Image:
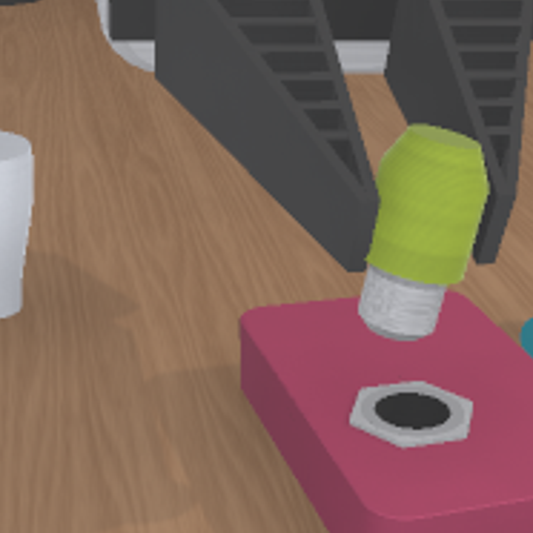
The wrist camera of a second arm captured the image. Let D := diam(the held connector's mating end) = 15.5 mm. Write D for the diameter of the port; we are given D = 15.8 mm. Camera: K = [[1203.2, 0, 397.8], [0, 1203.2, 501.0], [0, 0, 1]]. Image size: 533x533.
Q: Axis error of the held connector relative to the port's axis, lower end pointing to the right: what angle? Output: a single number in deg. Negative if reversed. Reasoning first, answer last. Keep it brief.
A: Lower end at (393, 329)
30 mm back along its center line: (432, 182)
If it were straight, that would be at (403, 180)
The difference has a component of 29.7 px to the right
At about 5.4 px/mm, that's 29.7 / 5.4 = 5.5 mm
Its top leans asin(5.5 / 30) = 11° that way, so its lower end points to the left
Final answer: -11
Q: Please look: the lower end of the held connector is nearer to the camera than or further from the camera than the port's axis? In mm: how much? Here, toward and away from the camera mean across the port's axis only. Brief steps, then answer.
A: Lower end at (393, 329), port at (412, 410)
Gap along the axis ≈ 17.6 mm
Pushed straight in, it lands at (387, 408)
Its miss has a component of 0.6 px further from the camera
Scale that way ≈ 2.31 px/mm
Offset = 0.6 / 2.31 = 0.3 mm
Final answer: 0.3 mm further
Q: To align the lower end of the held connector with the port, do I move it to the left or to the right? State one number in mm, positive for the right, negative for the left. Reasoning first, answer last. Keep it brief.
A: Lower end at (393, 329), port at (412, 410)
Gap along the axis ≈ 17.6 mm
Pushed straight in, it lands at (387, 408)
Its miss has a component of 24.8 px to the left
Scale that way ≈ 4.86 px/mm
Offset = 24.8 / 4.86 = 5.1 mm
Final answer: 5.1
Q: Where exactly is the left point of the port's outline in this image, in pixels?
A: (374, 407)
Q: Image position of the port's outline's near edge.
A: (411, 429)
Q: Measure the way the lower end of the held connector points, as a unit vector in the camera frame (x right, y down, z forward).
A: [-0.25, 0.85, 0.47]
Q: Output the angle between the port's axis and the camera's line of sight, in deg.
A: 62
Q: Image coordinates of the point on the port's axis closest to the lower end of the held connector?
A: (418, 332)
